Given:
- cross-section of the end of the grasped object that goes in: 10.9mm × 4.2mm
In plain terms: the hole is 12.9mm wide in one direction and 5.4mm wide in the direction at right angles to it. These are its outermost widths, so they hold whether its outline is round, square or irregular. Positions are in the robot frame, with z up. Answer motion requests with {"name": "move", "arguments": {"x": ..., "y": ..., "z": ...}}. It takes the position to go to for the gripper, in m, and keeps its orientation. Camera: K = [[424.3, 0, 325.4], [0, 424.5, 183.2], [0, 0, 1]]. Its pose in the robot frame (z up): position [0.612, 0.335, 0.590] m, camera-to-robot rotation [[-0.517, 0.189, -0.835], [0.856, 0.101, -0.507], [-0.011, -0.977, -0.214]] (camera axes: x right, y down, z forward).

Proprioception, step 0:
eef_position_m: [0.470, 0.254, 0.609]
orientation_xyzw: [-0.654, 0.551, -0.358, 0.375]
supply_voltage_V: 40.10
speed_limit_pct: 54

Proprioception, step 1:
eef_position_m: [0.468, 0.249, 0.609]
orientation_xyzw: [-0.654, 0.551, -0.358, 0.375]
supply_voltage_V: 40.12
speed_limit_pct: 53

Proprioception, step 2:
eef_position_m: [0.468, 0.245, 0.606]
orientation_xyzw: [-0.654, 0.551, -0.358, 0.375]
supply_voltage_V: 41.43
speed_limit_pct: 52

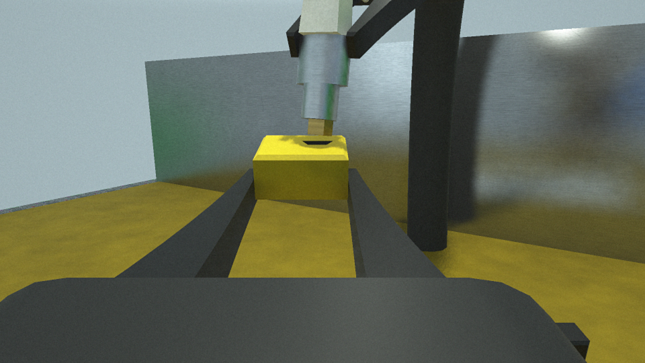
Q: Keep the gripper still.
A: {"name": "move", "arguments": {"x": 0.468, "y": 0.245, "z": 0.606}}
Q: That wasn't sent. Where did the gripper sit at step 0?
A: [0.470, 0.254, 0.609]
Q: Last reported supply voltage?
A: 41.43 V
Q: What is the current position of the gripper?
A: [0.468, 0.245, 0.606]
